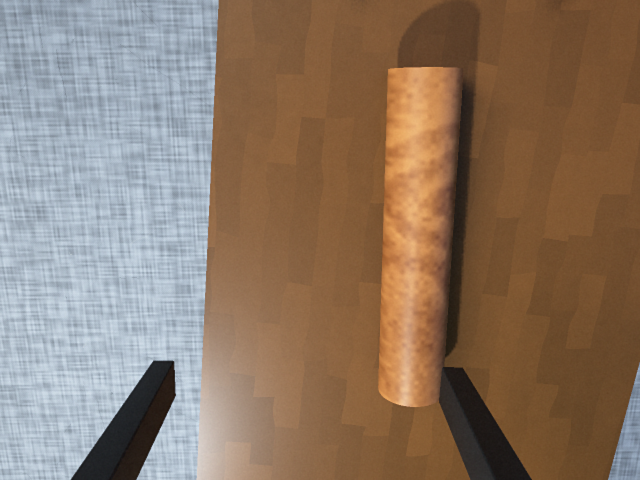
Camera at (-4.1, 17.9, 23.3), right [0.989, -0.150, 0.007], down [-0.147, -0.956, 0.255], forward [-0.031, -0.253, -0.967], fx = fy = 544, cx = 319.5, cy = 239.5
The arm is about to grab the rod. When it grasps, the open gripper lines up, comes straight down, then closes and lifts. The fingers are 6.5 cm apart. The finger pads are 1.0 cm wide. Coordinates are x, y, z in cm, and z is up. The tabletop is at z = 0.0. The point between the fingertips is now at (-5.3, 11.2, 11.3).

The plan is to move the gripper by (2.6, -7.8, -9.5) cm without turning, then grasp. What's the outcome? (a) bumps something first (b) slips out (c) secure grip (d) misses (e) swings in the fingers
d
